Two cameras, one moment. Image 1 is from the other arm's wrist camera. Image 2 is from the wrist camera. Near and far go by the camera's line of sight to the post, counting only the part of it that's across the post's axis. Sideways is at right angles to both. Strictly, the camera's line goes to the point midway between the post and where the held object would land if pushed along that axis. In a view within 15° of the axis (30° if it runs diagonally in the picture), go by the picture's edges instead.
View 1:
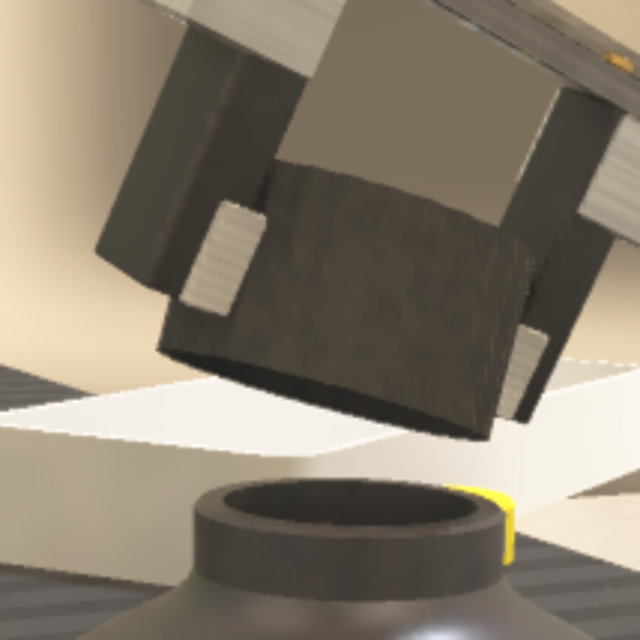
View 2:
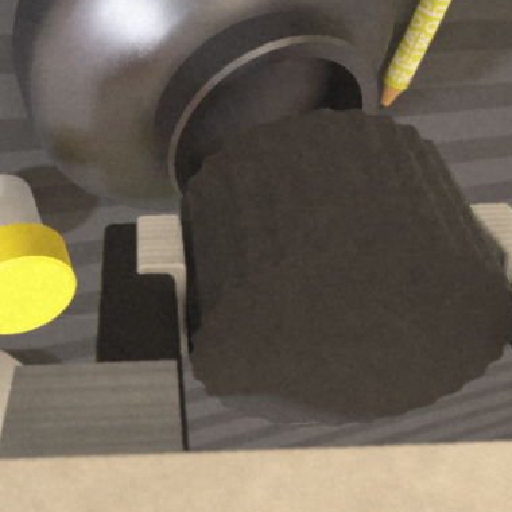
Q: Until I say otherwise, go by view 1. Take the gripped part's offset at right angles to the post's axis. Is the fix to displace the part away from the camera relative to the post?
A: No
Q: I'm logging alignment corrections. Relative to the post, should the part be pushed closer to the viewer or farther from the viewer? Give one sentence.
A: It should be pushed closer to the viewer.
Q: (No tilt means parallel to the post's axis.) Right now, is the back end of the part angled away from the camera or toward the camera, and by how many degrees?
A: Away from the camera, 12 degrees
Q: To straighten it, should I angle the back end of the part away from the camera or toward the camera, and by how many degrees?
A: Toward the camera, 12 degrees
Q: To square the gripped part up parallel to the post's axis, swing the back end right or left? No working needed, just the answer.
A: left
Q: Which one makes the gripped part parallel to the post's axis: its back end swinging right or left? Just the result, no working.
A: left
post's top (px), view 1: x=351, y=502
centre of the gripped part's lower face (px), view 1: x=324, y=397
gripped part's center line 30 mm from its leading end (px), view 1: x=370, y=218
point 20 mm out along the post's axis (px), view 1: x=354, y=378
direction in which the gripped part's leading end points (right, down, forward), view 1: [-0.25, 0.97, 0.01]
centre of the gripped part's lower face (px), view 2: x=312, y=212
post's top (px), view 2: x=278, y=138
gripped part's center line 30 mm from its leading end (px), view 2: x=349, y=343
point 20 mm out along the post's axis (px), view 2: x=326, y=201
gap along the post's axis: 16.2 mm
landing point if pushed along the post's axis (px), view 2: x=276, y=162
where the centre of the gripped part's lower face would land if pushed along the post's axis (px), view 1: x=323, y=495
